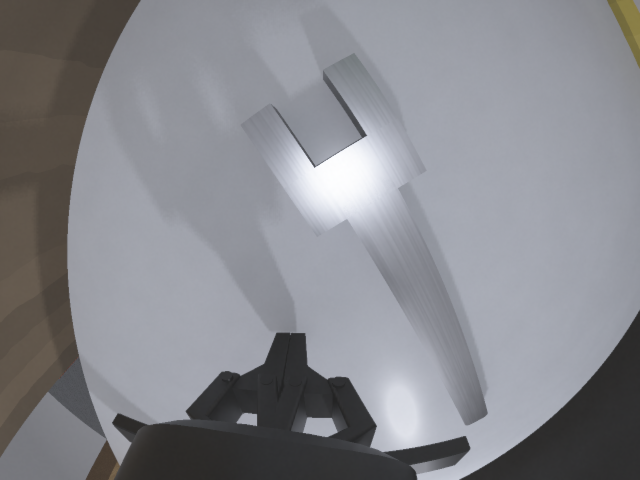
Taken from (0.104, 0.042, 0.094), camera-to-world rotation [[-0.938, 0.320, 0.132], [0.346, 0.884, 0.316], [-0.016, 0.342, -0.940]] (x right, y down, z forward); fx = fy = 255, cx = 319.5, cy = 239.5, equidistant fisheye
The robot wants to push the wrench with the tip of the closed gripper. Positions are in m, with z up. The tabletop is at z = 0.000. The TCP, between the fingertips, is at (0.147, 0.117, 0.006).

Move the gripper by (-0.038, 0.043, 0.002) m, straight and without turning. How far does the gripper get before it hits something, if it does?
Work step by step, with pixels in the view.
Path of the gripper's tip: (292, 346) to (390, 382)
Height above the table: 0.006 m to 0.009 m
Nothing is in the way.
Answer: All the way
